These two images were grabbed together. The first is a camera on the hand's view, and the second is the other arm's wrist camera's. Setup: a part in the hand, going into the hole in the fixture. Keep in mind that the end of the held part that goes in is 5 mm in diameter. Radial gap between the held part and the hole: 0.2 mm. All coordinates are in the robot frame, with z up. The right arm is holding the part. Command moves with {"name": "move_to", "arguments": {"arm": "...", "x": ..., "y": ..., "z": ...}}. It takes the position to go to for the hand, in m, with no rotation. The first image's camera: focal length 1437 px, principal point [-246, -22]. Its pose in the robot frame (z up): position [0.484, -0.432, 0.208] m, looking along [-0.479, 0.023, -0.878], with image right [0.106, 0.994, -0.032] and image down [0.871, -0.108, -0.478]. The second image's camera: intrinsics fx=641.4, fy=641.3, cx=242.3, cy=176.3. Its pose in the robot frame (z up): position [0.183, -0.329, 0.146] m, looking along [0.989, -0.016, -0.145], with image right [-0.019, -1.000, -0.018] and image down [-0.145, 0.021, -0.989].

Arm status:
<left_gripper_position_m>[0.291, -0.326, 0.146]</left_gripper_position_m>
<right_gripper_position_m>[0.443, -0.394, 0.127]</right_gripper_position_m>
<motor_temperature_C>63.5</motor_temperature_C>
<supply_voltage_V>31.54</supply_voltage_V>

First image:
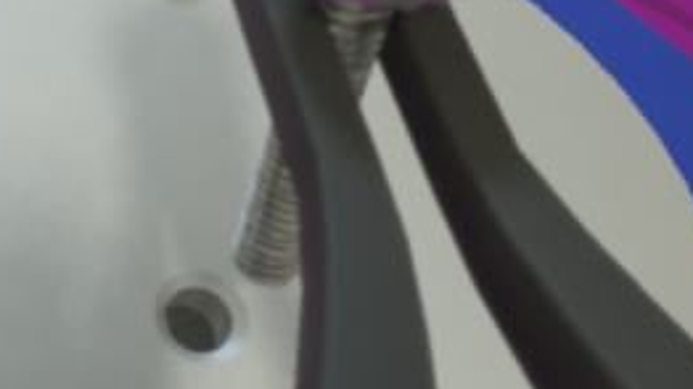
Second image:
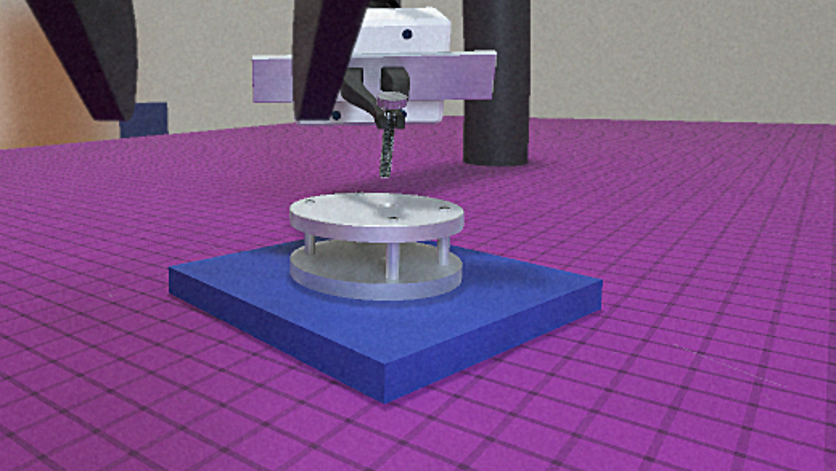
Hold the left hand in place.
{"name": "move_to", "arguments": {"arm": "left", "x": 0.291, "y": -0.326, "z": 0.146}}
